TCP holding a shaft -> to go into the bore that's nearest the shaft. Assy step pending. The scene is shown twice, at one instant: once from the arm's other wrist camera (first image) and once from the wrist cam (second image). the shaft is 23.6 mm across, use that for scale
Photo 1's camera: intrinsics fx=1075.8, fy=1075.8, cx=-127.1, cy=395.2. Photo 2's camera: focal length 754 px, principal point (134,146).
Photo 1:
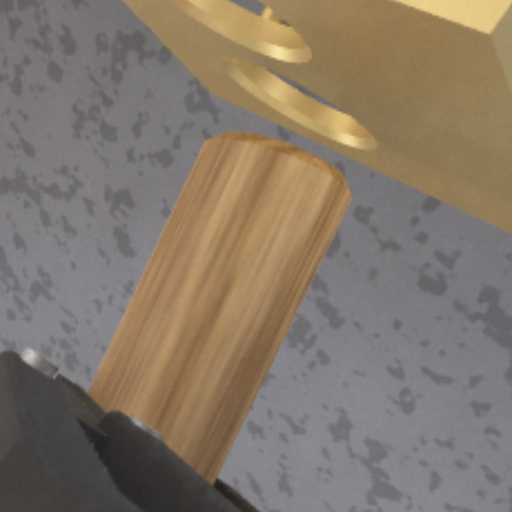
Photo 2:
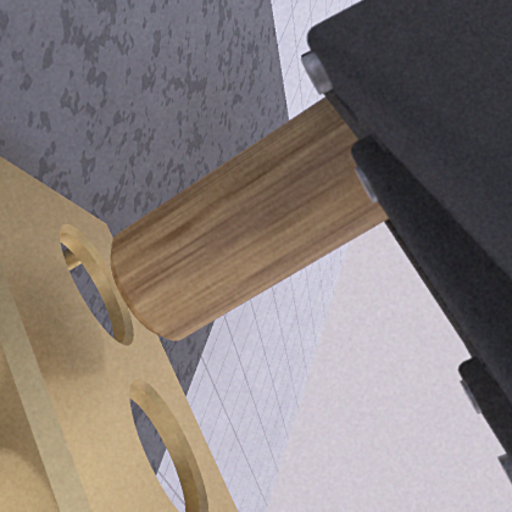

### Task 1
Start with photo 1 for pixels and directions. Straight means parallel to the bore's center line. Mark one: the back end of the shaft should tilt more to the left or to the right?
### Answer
left
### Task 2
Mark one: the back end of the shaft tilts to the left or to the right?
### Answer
right
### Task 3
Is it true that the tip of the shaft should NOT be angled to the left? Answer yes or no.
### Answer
yes
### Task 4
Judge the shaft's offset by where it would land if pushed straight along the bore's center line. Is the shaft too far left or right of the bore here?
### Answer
right
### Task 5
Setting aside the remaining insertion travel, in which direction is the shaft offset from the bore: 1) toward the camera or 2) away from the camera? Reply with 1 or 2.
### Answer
1
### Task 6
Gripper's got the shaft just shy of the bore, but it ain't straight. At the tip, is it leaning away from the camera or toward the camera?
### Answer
Away
